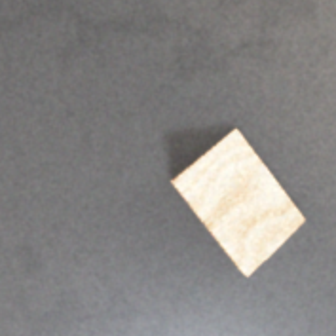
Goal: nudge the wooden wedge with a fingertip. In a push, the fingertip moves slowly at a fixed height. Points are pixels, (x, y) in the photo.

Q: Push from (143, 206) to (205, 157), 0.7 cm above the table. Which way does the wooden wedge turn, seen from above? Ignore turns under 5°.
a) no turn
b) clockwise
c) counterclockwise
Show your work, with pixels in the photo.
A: In the photo, it goes mostly right.
The center of mass is at (231, 207).
The push's line passes above the center of mass.
Pushing right, above the center of mass, turns it clockwise.
Answer: b
